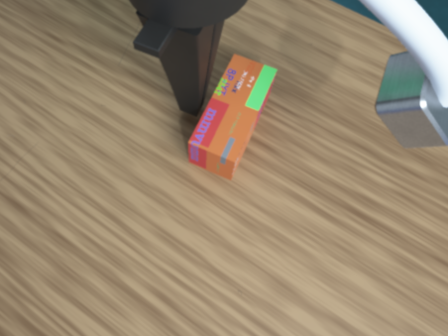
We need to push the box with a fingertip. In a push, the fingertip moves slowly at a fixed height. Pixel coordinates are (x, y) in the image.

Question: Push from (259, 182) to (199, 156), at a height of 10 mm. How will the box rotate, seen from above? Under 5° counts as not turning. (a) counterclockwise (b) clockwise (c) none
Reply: b
